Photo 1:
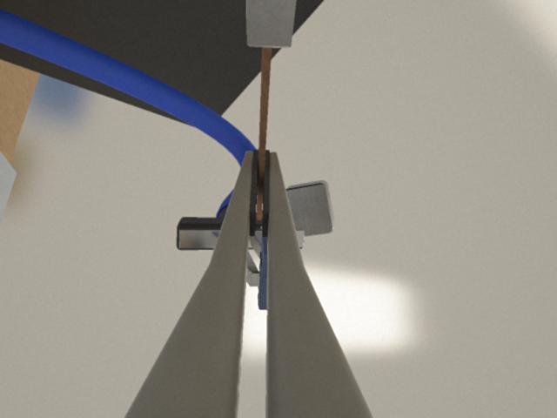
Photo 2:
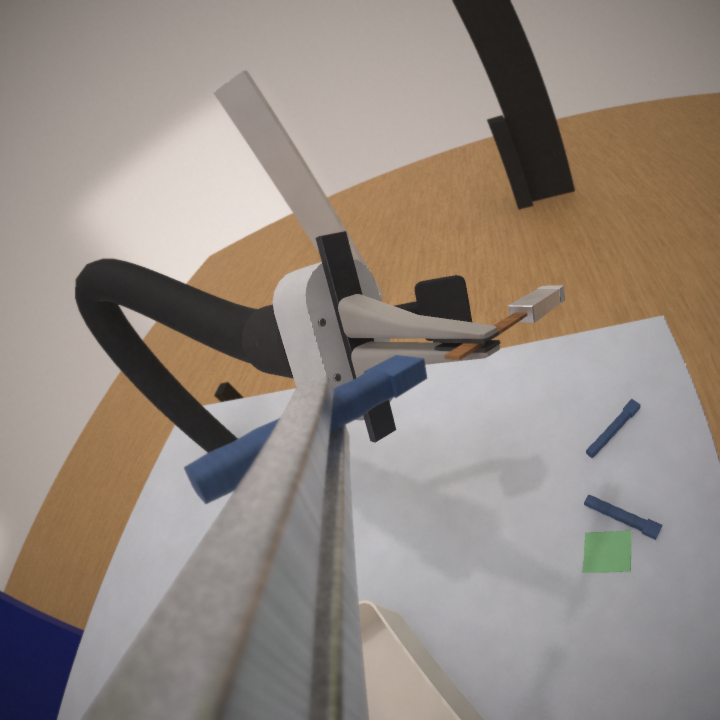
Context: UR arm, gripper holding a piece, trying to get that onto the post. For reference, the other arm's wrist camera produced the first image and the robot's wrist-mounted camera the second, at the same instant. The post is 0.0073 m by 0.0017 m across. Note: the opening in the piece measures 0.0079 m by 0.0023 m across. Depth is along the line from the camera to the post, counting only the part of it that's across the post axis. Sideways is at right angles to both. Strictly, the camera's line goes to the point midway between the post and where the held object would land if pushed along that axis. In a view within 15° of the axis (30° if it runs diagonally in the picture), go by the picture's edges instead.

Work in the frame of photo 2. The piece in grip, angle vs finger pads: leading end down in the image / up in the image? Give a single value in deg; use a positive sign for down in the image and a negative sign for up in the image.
7
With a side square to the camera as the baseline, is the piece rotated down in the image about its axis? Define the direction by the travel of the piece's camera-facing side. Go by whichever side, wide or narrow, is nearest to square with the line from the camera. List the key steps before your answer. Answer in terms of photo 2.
Across its leading end, its midline runs from (409, 356) to (413, 376)
Square to the camera, that would run from (406, 356) to (416, 376)
So it's rolled about 28° down in the image
Answer: Yes
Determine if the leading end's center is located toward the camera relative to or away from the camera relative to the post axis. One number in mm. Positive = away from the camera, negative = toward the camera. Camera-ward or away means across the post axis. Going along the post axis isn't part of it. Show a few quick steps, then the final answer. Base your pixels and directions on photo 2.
Photo 2: leading end at (411, 366), post at (451, 357)
Photo 1: leading end at (270, 242), post at (259, 212)
Let g be the gap along the axis, d the offset away from photo 2's camera, and s the offset downward in photo 2
s ≈ -4.9 mm
In photo 2 it looks 13.4 mm out along the axis: 0.65 g + 0.76 d + 0.02 s = 13.4
In photo 1 it looks 6.2 mm across the axis (right is positive): -0.41 d - 0.91 s = 6.2
Solving: g = 25.7 mm, d = -4.2 mm
Answer: -4.2
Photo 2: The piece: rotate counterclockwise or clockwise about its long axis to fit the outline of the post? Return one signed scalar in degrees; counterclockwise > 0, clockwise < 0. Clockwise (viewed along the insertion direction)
1
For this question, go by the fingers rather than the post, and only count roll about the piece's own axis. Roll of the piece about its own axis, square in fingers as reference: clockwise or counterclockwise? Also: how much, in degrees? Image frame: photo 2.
Counterclockwise, 2°
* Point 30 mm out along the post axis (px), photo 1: (257, 249)
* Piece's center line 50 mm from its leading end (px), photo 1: (266, 285)
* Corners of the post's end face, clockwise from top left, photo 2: (444, 355), (459, 356), (459, 360), (444, 359)
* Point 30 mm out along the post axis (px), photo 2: (403, 387)
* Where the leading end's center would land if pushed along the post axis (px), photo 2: (452, 342)
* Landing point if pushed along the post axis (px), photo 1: (274, 209)
